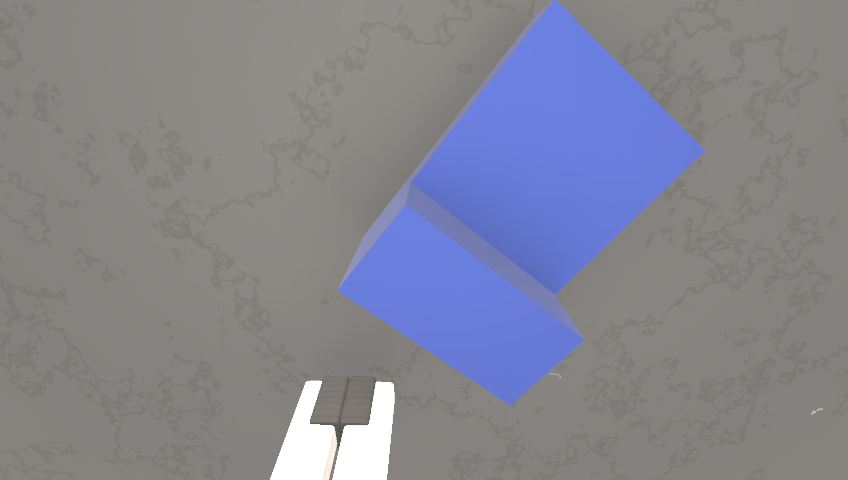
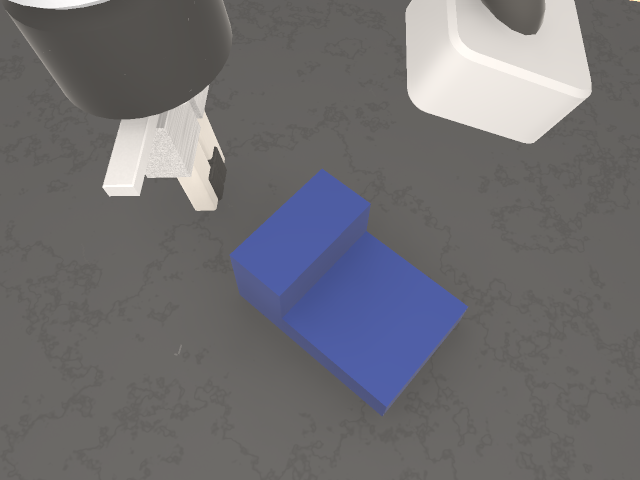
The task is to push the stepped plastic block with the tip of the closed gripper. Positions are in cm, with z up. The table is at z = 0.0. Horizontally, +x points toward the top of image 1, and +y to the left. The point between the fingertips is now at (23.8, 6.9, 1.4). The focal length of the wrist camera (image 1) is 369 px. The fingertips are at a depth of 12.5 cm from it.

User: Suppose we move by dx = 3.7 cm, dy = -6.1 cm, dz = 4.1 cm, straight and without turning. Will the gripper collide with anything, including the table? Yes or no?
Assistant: Yes
